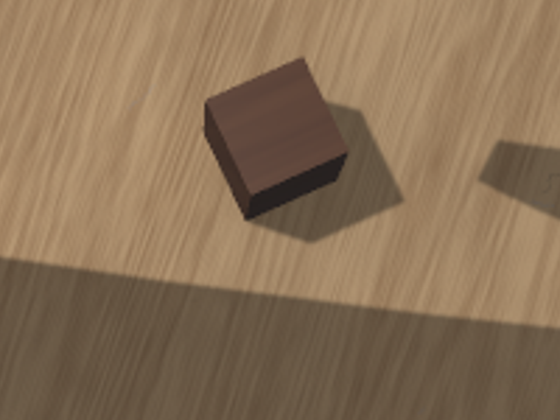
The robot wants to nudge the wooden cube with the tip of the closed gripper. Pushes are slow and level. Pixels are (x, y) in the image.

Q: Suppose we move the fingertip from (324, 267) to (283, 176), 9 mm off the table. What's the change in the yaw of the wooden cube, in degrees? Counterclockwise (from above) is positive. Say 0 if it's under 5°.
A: 0
